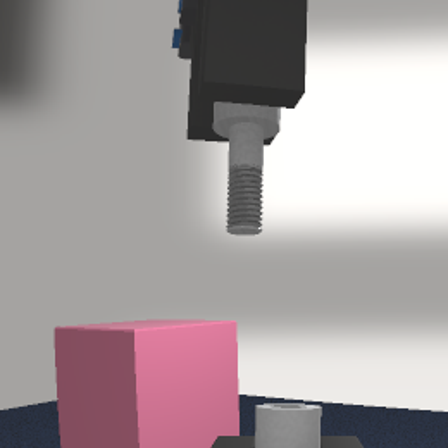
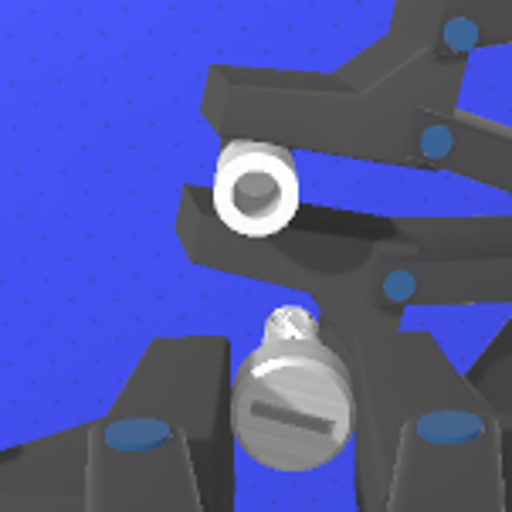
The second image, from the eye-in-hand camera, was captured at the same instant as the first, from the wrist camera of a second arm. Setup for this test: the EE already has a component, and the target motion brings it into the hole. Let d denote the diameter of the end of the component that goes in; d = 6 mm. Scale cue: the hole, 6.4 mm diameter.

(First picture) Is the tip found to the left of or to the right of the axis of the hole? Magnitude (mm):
left, 7.7 mm
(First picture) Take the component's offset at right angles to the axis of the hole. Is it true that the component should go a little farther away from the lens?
Yes
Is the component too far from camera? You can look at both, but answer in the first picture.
No
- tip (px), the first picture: (244,231)
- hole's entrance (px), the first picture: (288,406)
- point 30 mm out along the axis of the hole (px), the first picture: (290,230)
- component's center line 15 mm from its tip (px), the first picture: (246,145)
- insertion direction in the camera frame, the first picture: [-0.01, 1.00, -0.06]
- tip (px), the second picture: (291,331)
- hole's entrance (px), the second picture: (256,194)
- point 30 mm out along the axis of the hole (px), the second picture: (257,259)
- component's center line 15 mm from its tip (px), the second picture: (292,382)
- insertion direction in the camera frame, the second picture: [-0.02, -0.14, 0.99]
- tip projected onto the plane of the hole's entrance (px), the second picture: (284,258)
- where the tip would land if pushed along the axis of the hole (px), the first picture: (241,408)
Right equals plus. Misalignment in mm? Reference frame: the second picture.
3.6 mm
